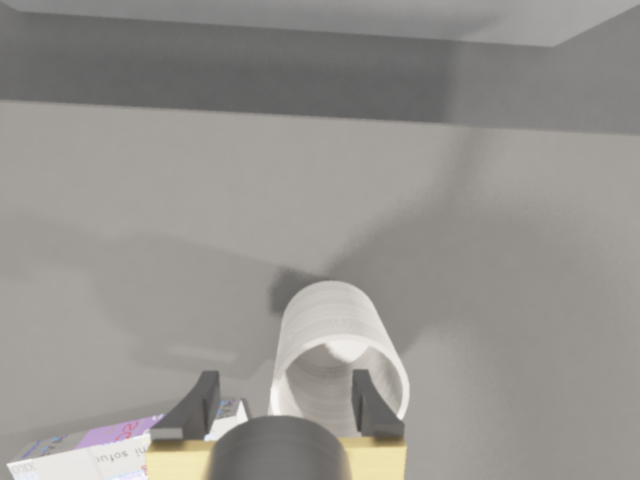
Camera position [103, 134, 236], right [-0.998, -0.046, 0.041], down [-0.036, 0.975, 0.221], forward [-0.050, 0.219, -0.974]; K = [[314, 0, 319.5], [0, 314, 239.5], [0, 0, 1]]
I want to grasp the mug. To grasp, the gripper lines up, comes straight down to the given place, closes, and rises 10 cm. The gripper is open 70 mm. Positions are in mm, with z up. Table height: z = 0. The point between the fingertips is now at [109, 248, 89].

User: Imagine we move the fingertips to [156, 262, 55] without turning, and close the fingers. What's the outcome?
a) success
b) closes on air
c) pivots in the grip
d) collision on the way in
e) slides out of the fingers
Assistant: d
